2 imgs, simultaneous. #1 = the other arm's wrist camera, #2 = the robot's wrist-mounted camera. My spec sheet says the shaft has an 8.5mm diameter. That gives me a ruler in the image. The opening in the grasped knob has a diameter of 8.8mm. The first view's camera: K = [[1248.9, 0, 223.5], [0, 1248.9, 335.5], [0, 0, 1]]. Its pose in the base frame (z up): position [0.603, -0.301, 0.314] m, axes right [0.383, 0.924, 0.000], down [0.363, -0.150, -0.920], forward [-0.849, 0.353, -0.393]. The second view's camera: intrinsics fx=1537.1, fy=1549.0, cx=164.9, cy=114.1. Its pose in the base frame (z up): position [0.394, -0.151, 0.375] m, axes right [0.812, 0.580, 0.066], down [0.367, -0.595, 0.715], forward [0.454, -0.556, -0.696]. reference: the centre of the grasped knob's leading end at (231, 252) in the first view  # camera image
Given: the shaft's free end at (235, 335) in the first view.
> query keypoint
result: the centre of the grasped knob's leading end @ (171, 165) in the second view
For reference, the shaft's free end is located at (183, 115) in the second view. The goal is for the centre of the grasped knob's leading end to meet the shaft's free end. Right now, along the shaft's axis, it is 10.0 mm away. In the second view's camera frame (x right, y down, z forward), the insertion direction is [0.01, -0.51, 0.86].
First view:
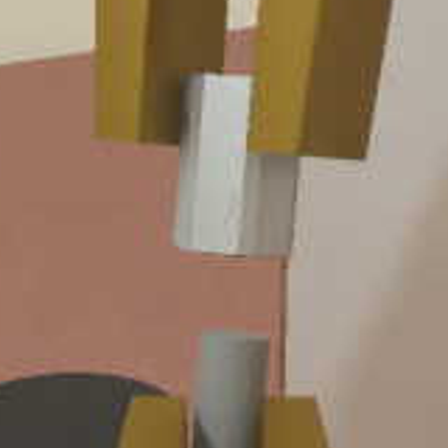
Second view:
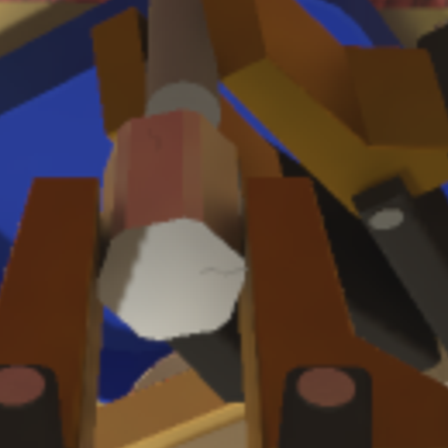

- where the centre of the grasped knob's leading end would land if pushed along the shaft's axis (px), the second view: (171, 118)
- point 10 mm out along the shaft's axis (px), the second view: (183, 162)
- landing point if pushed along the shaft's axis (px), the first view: (225, 333)
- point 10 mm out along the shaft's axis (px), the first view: (242, 253)
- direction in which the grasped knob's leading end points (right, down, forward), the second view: [0.01, -0.51, 0.86]
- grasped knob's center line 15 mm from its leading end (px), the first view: (242, 127)
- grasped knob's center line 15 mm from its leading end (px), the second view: (171, 247)
